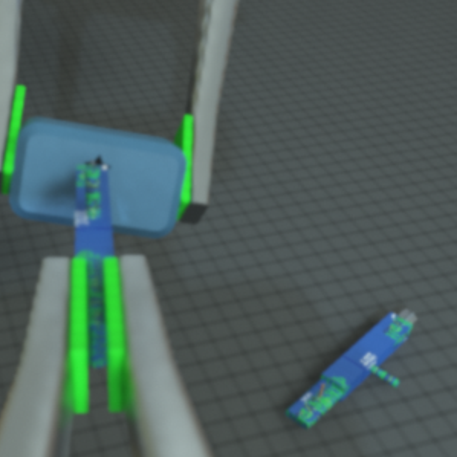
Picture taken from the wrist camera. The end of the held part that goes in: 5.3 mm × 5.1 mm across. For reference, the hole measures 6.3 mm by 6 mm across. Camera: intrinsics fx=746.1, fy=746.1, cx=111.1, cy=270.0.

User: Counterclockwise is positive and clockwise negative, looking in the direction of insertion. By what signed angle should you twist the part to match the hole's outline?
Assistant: -12°

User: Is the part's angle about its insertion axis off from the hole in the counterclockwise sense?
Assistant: Yes.

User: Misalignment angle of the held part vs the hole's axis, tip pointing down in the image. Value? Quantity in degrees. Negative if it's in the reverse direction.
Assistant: -14

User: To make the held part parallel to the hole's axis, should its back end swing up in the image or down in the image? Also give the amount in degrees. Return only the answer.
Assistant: 14° up

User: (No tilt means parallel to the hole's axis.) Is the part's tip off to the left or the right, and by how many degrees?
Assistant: The right, 3°

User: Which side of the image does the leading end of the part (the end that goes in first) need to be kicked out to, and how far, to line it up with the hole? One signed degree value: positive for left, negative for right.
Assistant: 3°

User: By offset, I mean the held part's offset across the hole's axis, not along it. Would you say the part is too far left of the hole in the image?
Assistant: Yes

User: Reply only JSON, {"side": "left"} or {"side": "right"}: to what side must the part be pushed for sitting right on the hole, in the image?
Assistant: {"side": "right"}
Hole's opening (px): (97, 168)
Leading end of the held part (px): (92, 169)
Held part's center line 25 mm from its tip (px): (93, 219)
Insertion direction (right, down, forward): [-0.09, -0.29, 0.95]
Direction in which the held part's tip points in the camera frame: [-0.03, -0.51, 0.86]

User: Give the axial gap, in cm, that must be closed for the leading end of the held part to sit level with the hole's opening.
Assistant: Hard to tell when looking along the axis: probably 0.00 to 0.90 cm. A look from the side would settle it.
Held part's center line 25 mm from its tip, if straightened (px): (100, 190)
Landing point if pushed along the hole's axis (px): (91, 167)
